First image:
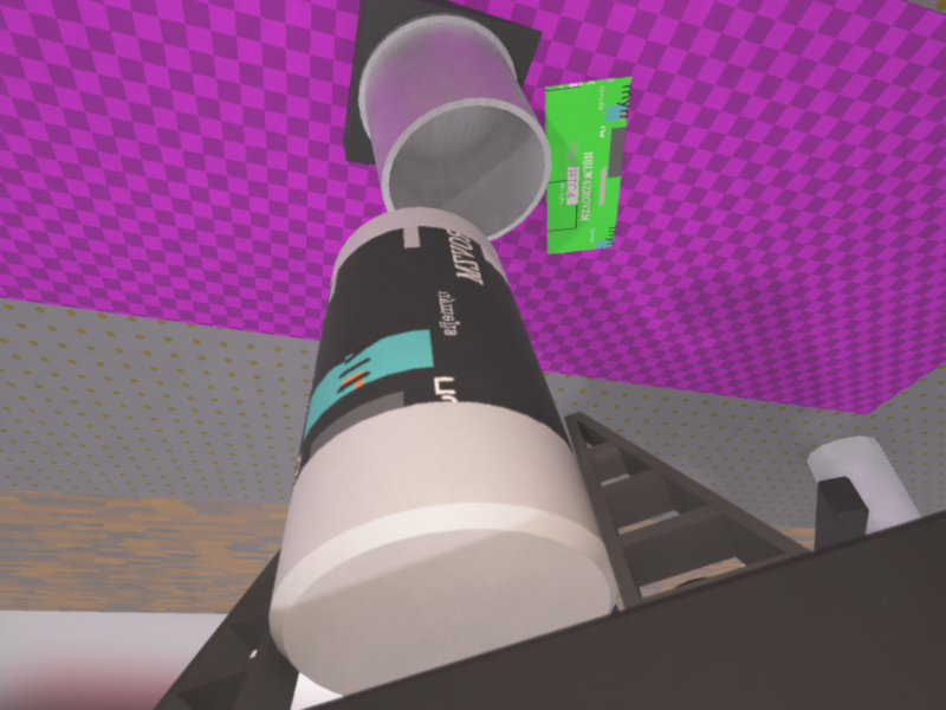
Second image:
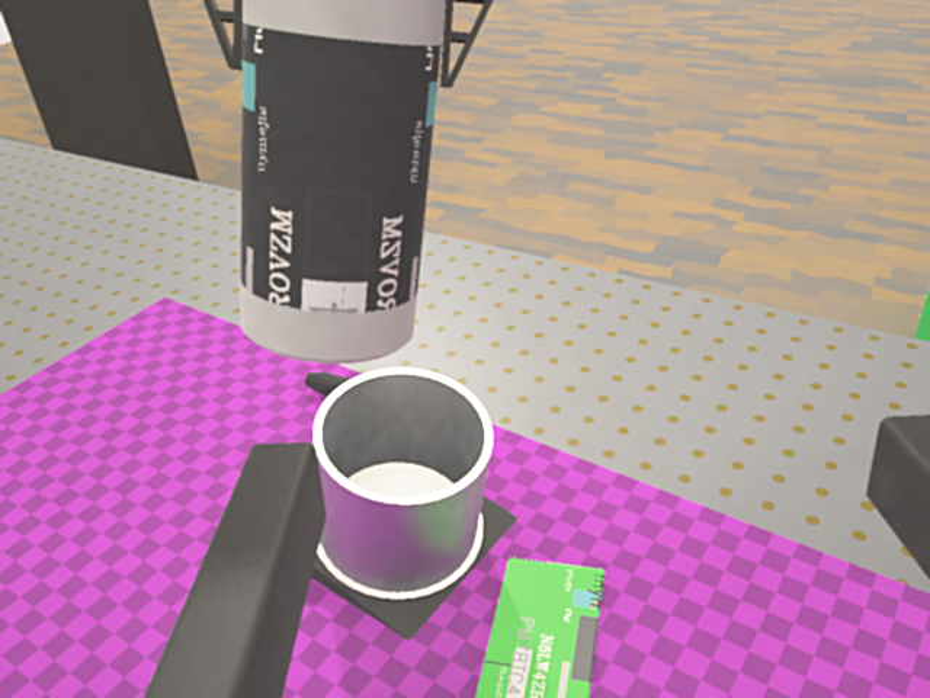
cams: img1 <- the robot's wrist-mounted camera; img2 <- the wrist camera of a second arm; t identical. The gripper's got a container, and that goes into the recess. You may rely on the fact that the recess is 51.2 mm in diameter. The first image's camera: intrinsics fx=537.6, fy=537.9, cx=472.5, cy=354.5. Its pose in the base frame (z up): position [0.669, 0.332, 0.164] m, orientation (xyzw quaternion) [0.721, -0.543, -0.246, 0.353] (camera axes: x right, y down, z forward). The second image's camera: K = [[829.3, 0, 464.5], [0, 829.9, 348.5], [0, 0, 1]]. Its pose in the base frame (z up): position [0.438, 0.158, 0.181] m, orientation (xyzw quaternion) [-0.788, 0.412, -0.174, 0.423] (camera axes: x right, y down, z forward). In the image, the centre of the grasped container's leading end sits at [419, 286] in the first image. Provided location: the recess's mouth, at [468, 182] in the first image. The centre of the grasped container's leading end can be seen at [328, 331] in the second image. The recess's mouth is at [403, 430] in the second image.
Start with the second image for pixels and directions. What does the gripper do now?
Tilt the container's rear end 3° left and 19° toward the camera, pivoting on its leading end. Move the container 22.7 mm right and 4.8 mm toward the camera. Then push it straight in.
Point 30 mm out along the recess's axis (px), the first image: [491, 245]
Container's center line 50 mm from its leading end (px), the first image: [430, 399]
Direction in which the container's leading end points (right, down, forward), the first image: [-0.13, -0.58, 0.81]
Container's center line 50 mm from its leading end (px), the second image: [337, 152]
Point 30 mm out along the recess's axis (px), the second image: [408, 361]
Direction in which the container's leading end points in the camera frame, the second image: [-0.11, 0.91, 0.39]
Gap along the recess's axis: 36.8 mm
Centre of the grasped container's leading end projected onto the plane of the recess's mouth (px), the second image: [330, 418]
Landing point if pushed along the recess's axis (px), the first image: [400, 204]
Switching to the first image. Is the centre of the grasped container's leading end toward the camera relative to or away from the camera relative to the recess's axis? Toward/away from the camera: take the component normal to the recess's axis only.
Away
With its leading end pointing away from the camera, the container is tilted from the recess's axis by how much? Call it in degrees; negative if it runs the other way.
+19
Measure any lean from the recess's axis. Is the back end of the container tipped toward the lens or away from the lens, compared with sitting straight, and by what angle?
Toward the lens, 19°
